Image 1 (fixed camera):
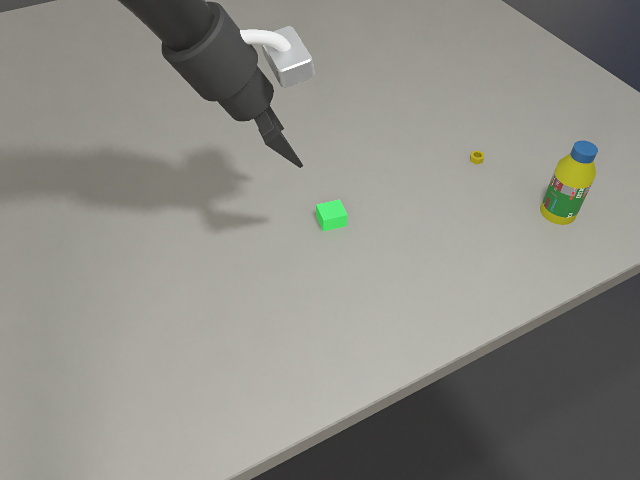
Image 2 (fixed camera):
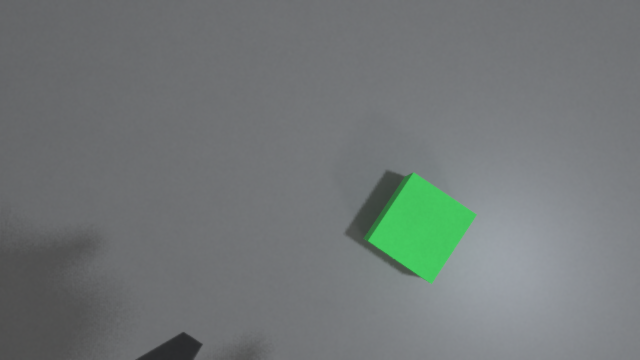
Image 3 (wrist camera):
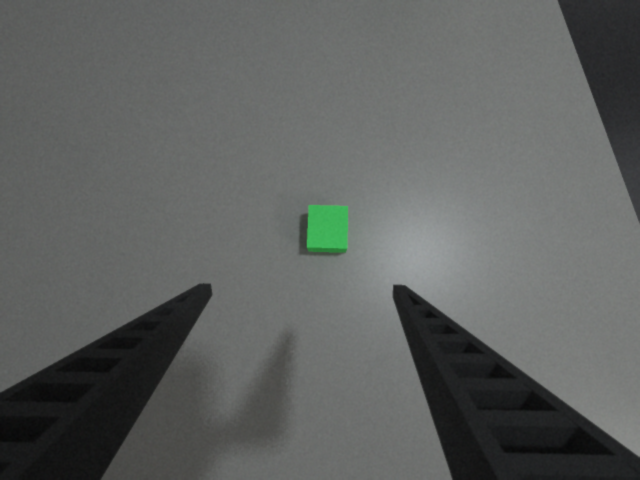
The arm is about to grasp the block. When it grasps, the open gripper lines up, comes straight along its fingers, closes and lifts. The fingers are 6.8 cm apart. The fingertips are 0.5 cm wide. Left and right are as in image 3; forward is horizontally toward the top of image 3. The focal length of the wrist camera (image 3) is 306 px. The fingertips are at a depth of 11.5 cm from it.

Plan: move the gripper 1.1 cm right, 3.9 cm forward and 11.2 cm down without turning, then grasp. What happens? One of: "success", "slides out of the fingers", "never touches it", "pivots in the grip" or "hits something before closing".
never touches it
